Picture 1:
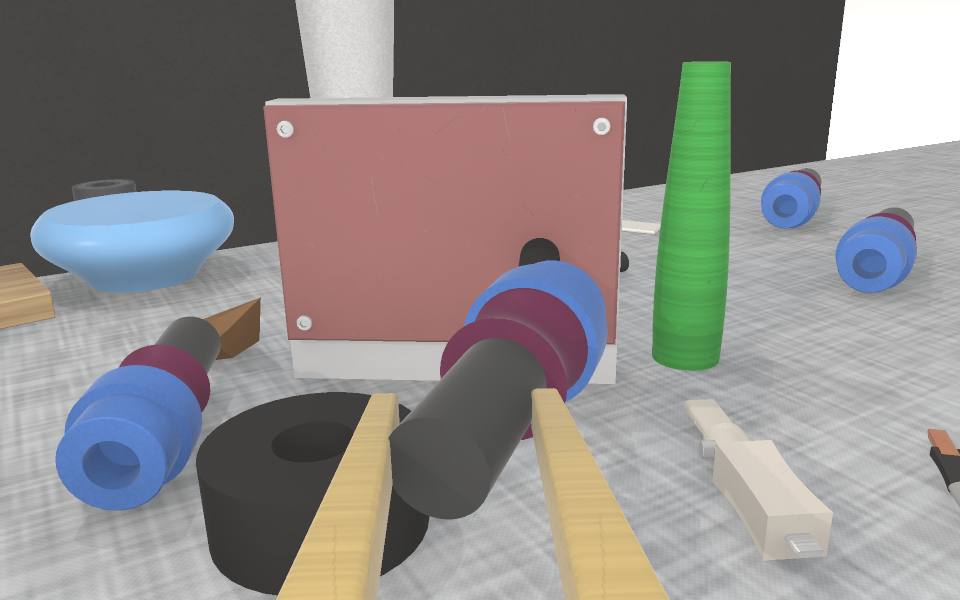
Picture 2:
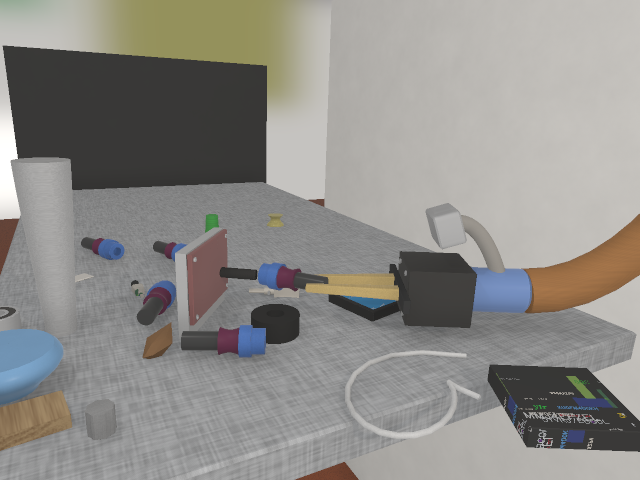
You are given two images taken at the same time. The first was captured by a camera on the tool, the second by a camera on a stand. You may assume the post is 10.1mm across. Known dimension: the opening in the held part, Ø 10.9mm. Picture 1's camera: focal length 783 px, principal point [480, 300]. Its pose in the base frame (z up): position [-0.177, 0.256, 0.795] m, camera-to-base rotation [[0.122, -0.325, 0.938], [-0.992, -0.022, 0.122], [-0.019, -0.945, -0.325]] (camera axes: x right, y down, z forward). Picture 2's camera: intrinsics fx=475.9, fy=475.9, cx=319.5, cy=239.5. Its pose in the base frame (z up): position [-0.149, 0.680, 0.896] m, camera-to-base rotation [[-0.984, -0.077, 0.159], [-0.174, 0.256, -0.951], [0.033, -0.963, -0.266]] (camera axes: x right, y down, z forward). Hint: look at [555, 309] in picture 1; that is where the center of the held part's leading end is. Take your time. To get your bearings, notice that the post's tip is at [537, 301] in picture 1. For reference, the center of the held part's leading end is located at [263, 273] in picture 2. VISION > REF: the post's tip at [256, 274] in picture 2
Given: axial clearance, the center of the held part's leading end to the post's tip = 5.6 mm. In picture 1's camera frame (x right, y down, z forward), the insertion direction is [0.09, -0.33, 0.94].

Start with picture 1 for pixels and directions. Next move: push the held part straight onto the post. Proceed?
Not yet. Swing the held part's back end 14.3 deg right, pivoting on its leading end. Move the held part 4 mm left. Then guide it straight on.
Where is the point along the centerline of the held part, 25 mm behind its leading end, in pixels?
[521, 355]
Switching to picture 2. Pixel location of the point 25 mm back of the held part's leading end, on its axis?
[286, 278]
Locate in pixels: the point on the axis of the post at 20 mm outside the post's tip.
[276, 276]
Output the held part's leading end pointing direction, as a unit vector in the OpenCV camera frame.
[-0.92, -0.13, 0.36]
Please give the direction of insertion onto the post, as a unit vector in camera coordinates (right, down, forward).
[-0.99, -0.07, 0.12]
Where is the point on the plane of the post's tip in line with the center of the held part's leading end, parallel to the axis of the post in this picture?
[257, 273]
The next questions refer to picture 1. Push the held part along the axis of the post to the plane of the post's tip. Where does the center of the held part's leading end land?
[555, 300]
